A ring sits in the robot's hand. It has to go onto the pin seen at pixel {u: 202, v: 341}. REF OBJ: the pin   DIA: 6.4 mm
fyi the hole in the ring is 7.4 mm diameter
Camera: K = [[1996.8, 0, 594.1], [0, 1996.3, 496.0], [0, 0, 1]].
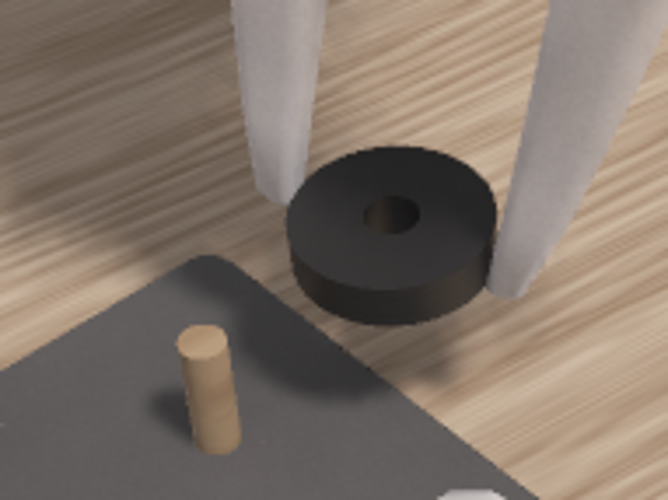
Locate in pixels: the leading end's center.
(395,254)
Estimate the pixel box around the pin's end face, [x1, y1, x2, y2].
[177, 324, 226, 359]
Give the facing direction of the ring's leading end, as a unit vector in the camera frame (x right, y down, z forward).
[0.00, 0.64, 0.77]
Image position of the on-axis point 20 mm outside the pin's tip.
(182,224)
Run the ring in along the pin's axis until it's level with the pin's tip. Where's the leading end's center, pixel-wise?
(397,276)
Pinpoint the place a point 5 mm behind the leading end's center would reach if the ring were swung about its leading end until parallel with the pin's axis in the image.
(394,225)
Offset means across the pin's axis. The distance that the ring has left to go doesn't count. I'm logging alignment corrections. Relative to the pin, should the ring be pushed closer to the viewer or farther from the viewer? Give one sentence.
It should be pushed closer to the viewer.
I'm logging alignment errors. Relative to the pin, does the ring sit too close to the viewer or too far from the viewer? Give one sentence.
It sits too far from the viewer.
